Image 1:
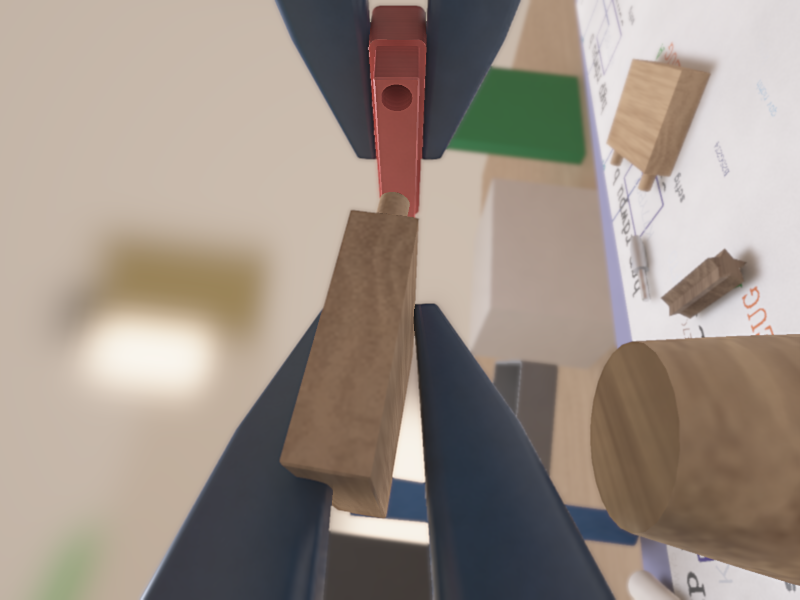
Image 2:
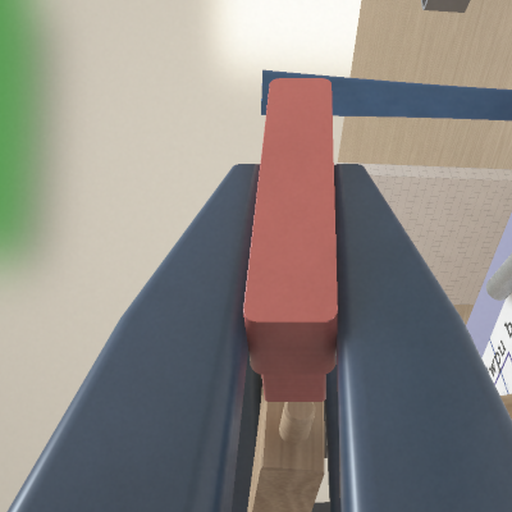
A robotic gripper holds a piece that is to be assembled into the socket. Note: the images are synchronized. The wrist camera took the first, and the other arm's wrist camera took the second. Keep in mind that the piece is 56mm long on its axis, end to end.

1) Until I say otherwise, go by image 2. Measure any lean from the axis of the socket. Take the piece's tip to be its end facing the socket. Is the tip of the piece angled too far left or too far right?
Too far right
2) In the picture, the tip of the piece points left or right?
right
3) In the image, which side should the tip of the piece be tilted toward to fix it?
Left
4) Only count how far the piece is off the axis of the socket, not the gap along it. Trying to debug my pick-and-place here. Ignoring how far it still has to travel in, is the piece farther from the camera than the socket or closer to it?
Farther
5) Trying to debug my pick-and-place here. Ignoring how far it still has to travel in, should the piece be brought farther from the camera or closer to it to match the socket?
Closer
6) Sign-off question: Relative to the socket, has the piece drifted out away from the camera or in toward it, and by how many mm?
Out away from the camera, 6.7 mm
